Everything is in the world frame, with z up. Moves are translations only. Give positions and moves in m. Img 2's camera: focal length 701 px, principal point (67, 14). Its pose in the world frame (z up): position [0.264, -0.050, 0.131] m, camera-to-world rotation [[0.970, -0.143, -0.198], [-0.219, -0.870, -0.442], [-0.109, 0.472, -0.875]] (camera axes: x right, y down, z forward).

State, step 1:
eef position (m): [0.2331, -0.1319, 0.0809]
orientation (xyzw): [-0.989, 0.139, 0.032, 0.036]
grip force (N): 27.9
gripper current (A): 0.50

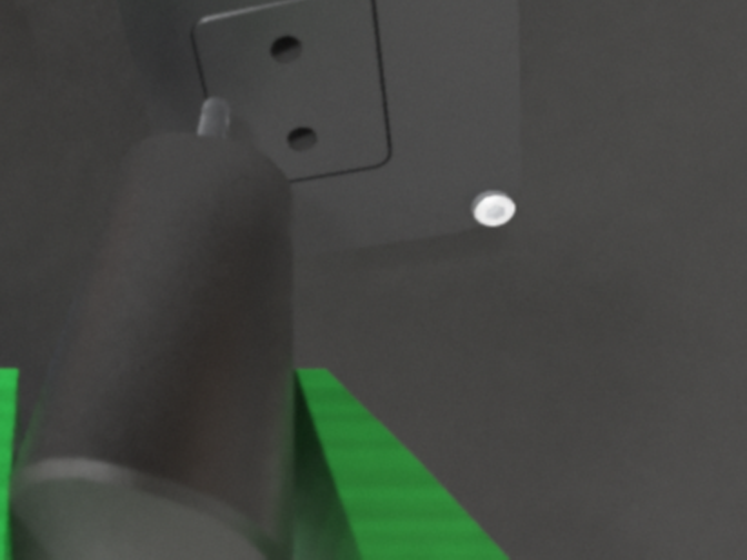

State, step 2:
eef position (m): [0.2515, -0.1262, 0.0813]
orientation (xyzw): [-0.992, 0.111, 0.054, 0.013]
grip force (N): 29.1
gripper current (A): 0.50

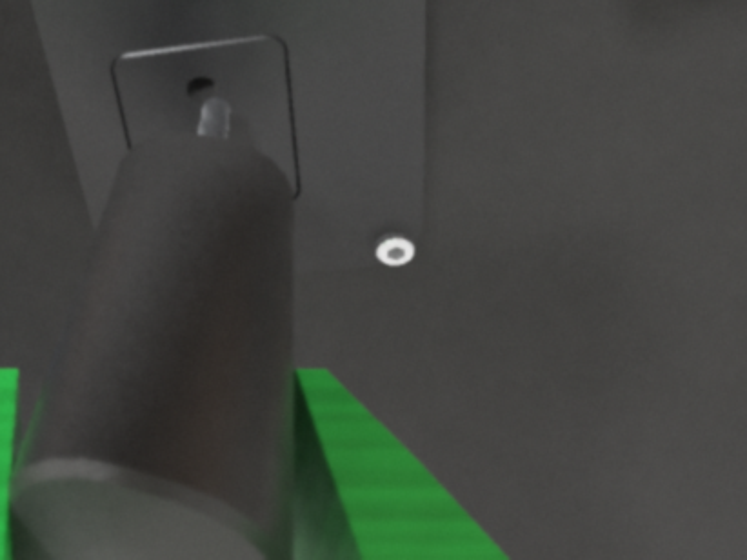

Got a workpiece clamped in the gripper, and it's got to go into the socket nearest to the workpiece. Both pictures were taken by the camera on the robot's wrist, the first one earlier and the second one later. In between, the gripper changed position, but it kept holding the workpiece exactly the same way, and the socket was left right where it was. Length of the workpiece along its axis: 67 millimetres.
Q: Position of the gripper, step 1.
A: [0.2331, -0.1319, 0.0809]
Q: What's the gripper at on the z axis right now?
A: 0.0813 m
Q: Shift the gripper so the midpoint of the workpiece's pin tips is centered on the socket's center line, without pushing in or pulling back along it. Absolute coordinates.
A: [0.2513, -0.1281, 0.0813]
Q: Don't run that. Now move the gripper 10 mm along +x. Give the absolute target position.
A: [0.2615, -0.1262, 0.0813]
